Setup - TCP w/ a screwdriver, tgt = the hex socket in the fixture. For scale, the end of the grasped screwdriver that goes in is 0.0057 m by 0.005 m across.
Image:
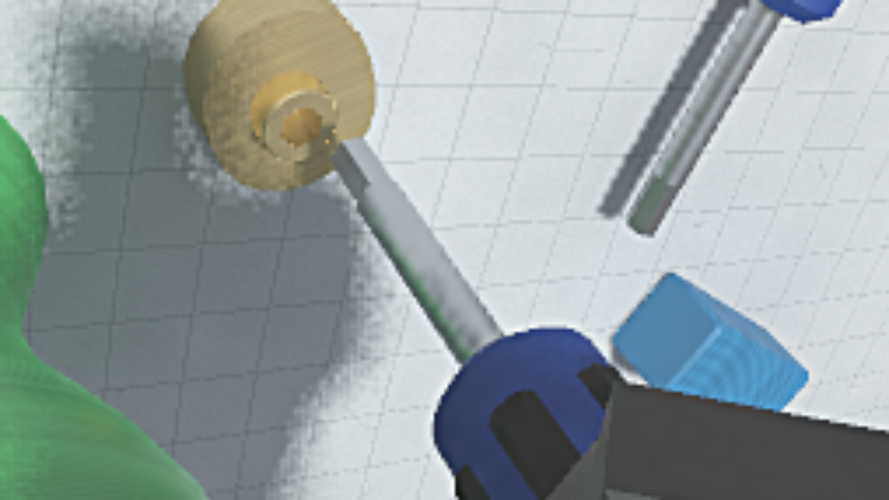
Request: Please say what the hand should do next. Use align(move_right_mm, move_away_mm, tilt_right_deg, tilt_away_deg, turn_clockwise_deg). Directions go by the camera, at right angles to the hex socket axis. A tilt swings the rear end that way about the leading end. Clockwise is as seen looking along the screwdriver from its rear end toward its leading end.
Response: align(-2.9, -0.9, 2, 1, -17)
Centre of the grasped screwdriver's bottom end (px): (350, 154)
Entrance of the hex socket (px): (301, 127)
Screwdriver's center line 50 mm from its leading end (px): (538, 429)
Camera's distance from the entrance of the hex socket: 17.3 cm
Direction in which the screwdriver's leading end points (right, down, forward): [-0.58, -0.57, 0.58]
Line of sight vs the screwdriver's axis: 40°
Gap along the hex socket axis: 8.9 mm
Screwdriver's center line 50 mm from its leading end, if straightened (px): (555, 422)
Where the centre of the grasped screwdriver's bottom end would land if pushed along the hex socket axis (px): (323, 117)
